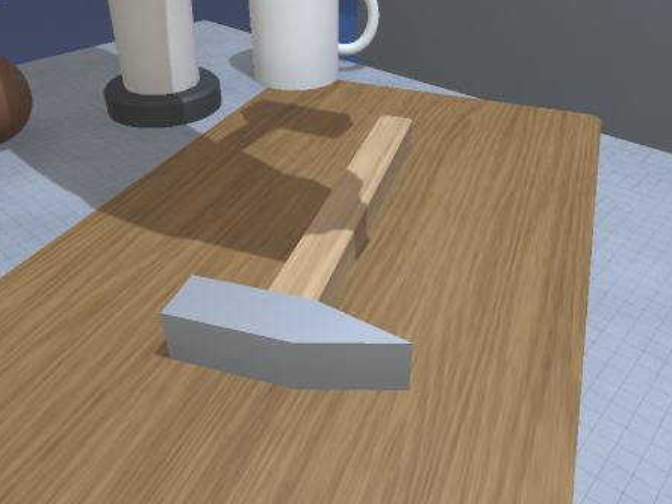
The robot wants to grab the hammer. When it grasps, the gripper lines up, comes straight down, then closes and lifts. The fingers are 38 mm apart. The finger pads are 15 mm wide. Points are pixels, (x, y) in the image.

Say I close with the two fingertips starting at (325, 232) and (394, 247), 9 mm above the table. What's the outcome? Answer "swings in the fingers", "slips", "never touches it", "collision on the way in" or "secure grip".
collision on the way in
